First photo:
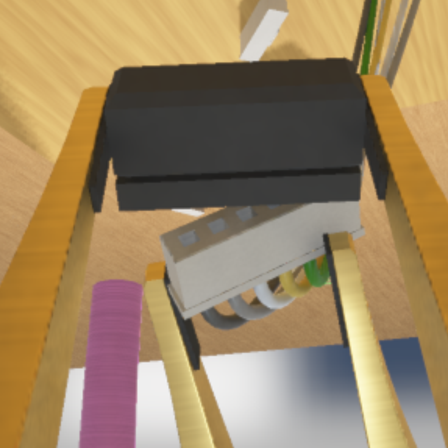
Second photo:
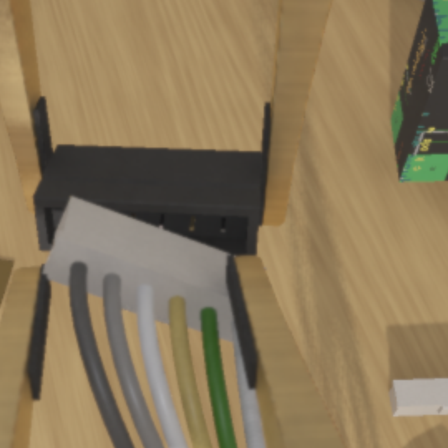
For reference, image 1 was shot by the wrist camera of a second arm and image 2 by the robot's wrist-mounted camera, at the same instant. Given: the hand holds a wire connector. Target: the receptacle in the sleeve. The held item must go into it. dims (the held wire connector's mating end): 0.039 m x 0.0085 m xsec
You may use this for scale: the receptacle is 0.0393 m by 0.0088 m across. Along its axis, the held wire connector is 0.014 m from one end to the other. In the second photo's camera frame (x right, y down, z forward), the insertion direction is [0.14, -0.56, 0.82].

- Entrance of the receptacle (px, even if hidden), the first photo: (238, 185)
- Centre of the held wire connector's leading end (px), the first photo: (260, 207)
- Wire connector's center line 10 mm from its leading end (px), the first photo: (266, 246)
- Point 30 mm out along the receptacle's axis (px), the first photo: (243, 299)
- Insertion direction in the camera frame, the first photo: [-0.03, -0.88, -0.47]
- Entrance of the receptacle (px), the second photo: (144, 230)
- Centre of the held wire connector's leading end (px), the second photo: (161, 248)
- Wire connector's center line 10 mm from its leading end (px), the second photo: (161, 281)
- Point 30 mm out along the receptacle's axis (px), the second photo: (121, 334)
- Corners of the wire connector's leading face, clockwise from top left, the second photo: (71, 195), (265, 266), (244, 298), (56, 231)
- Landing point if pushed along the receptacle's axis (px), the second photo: (164, 231)
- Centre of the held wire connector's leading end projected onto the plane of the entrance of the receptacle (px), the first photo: (259, 184)

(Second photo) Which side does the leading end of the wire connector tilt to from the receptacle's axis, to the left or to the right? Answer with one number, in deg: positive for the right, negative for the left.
-5

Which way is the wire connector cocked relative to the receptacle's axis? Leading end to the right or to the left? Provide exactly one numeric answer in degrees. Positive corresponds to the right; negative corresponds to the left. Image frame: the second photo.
-5

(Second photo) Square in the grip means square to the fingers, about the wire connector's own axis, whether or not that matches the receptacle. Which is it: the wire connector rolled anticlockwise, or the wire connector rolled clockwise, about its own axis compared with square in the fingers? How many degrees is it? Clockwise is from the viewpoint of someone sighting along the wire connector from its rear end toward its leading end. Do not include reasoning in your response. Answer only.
Clockwise, 25°

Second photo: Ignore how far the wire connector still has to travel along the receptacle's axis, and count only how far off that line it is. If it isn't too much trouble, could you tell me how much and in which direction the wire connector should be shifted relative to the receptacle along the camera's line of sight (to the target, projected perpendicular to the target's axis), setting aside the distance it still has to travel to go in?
1 mm away from the camera

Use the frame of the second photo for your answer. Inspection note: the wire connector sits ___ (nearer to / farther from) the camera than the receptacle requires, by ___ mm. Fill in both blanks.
Nearer to, 1 mm

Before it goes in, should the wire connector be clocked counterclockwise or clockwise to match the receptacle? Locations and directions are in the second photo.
counterclockwise

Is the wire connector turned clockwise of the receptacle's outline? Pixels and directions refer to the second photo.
Yes.

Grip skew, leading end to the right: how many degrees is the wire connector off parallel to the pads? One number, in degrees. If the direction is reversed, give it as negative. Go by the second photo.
4

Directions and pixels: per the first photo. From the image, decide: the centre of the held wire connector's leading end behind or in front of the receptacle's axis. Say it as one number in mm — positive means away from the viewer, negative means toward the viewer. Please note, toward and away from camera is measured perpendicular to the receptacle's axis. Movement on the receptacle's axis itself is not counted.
0
